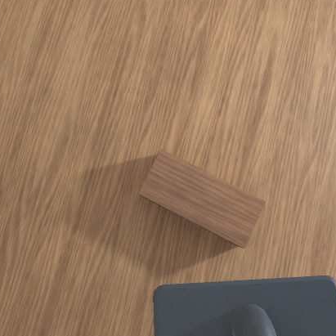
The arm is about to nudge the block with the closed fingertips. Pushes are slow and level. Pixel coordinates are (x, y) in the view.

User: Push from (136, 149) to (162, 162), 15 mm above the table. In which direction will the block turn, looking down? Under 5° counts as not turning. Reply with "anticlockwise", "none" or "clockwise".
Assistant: none
